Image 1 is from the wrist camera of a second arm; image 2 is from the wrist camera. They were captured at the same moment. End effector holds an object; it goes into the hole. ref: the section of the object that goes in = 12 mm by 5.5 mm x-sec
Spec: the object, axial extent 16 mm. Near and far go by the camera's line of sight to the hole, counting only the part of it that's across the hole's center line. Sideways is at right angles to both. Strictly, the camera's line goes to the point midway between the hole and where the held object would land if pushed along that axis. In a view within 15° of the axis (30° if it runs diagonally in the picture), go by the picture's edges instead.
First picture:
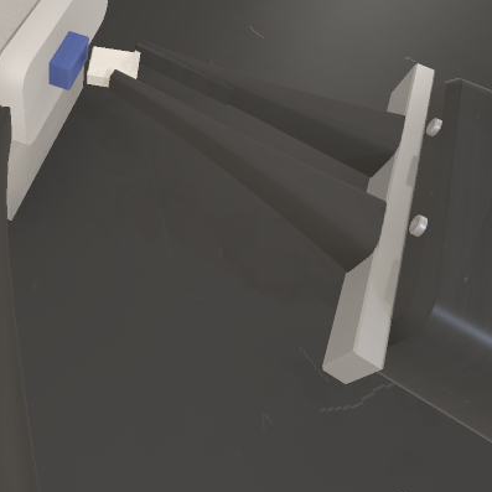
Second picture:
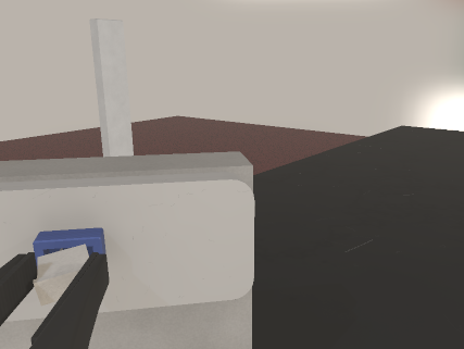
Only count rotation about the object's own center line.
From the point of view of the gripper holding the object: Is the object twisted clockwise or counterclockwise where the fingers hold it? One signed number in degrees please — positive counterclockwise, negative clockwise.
+9

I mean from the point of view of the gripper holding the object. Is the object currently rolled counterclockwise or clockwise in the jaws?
counterclockwise
